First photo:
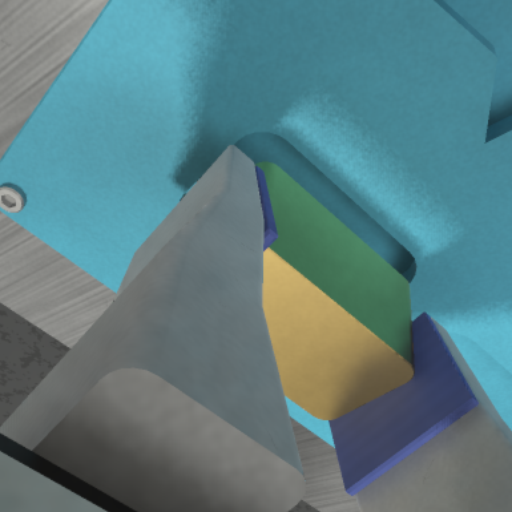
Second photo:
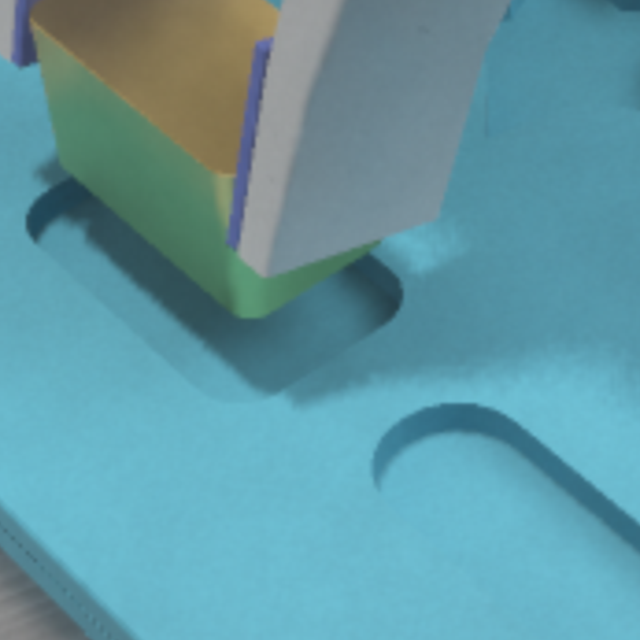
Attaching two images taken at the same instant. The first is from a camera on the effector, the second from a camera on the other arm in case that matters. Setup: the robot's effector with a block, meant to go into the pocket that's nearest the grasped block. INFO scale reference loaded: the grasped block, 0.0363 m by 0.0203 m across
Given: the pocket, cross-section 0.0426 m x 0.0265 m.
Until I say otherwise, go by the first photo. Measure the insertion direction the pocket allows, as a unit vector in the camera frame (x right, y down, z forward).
[0.18, -0.68, 0.71]
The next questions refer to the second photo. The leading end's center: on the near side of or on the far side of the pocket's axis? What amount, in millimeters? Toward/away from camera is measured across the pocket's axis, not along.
far side, 1.6 mm
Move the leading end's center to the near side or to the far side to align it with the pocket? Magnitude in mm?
near side, 1.6 mm
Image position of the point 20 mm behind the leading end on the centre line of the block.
x=198, y=52
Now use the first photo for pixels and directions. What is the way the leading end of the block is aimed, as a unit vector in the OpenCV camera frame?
[0.18, -0.68, 0.71]
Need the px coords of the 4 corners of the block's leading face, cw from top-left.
x=186, y=227, x=265, y=153, x=417, y=288, x=330, y=341
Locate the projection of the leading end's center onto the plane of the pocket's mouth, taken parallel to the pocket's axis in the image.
x=304, y=232
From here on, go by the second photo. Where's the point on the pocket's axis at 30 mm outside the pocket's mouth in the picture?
x=179, y=46
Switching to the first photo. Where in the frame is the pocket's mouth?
x=296, y=241
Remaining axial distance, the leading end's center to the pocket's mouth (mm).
7.4 mm
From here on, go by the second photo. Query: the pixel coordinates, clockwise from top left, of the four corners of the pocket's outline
x=4, y=215, x=191, y=107, x=426, y=298, x=233, y=421
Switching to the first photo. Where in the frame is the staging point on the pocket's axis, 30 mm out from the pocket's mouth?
x=280, y=358
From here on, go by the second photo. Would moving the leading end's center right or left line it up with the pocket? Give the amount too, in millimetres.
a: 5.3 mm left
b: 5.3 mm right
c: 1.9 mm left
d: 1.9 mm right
c
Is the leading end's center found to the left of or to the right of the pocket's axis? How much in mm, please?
right, 1.9 mm
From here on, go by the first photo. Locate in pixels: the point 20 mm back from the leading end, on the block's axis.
x=291, y=338
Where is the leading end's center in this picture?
x=301, y=257
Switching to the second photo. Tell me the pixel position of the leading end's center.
x=219, y=194
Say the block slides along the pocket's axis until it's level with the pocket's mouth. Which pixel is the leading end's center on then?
x=226, y=243
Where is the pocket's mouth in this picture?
x=211, y=256
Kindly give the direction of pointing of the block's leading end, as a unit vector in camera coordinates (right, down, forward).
[0.04, 0.64, 0.77]
